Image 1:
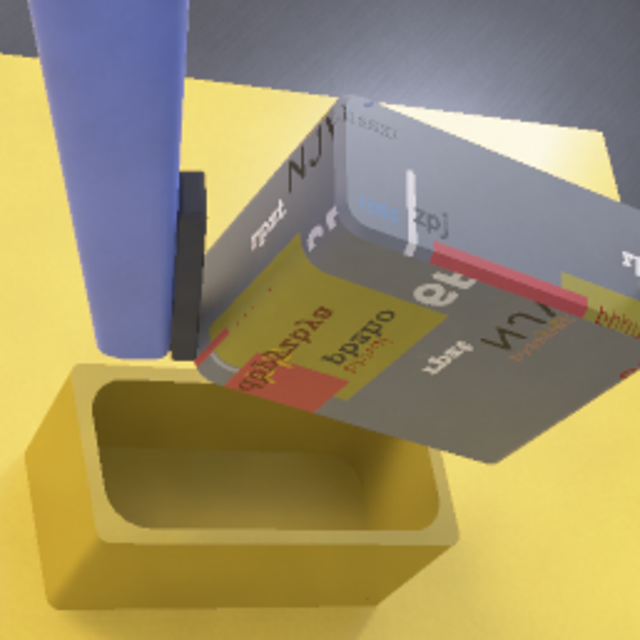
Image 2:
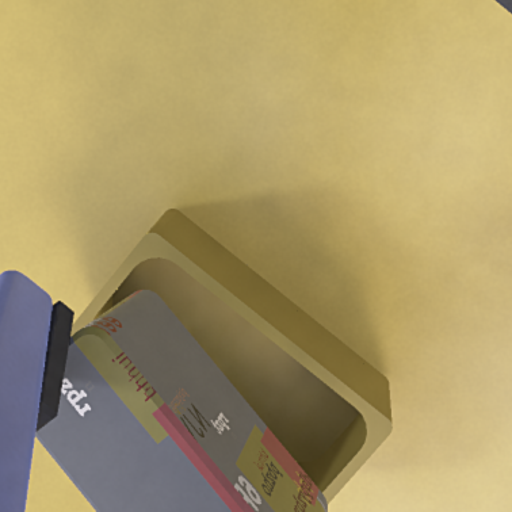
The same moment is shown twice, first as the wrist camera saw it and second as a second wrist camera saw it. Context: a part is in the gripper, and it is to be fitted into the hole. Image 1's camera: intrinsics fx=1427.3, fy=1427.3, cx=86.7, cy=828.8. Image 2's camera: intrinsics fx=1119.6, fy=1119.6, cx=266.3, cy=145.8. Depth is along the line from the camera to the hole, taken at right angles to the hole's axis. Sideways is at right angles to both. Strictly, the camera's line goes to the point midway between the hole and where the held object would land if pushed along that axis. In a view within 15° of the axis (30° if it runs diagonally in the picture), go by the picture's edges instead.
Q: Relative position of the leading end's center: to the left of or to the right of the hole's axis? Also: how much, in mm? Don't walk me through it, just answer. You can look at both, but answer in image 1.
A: 0 mm
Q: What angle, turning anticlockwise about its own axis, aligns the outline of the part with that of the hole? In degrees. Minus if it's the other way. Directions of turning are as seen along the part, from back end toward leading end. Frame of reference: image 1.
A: 10
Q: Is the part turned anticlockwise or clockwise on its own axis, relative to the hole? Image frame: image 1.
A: Clockwise
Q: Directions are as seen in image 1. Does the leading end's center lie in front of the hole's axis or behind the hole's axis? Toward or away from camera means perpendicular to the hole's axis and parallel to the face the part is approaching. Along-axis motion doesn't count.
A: Behind
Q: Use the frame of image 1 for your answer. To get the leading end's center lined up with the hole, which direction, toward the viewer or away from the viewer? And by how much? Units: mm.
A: 2 mm toward
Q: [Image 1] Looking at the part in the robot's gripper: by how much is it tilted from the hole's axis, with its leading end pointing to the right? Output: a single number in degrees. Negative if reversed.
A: -6
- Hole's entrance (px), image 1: (272, 456)
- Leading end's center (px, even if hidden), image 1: (351, 368)
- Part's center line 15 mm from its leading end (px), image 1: (448, 285)
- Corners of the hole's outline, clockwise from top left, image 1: (86, 377), (416, 393), (446, 531), (111, 528)
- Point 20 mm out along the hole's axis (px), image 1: (362, 355)
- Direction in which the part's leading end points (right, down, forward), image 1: [-0.42, 0.22, 0.88]
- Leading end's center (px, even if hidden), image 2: (201, 426)
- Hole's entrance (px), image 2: (228, 382)
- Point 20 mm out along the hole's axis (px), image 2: (209, 437)
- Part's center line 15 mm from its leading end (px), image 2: (176, 464)
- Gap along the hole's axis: 16 mm
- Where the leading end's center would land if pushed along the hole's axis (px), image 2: (217, 382)
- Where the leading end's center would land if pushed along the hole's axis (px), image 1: (279, 448)
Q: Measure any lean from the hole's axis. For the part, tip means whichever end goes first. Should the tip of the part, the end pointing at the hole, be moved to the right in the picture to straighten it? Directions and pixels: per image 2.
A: No
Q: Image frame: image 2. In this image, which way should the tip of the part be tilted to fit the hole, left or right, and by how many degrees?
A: Left, 5 degrees
